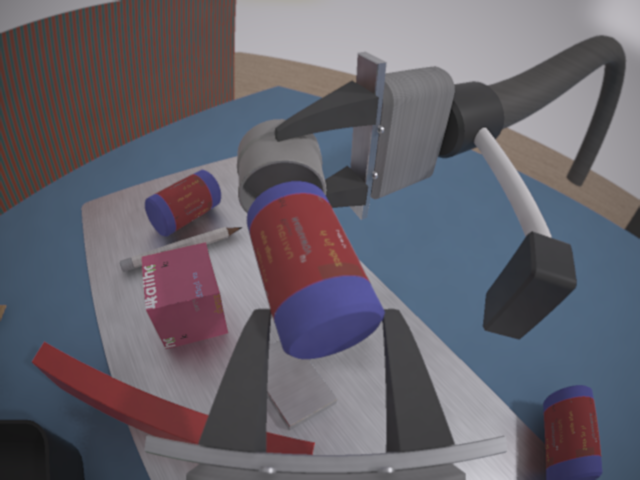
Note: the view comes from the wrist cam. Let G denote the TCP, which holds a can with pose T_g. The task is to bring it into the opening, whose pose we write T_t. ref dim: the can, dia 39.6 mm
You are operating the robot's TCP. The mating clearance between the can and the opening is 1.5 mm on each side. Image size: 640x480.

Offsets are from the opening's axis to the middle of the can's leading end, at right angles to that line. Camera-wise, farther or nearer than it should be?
Nearer
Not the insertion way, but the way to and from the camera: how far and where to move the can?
3.3 mm farther from the camera
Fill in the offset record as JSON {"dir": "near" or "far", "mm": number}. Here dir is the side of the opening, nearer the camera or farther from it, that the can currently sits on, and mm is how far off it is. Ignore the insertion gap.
{"dir": "near", "mm": 3.3}
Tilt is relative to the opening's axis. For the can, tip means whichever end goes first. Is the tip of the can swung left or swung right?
It's swung left.
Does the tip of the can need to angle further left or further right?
Further right
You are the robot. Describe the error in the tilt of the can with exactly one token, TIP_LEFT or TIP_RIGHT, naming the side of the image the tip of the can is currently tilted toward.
TIP_LEFT
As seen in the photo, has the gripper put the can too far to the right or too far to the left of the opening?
It has put it too far to the right.
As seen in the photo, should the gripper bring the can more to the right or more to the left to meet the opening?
It should bring it more to the left.
